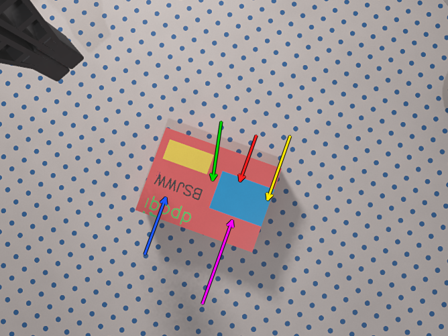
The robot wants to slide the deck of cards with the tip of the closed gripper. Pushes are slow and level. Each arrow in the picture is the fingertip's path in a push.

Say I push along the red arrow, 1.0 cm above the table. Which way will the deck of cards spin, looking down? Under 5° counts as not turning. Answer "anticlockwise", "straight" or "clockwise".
clockwise
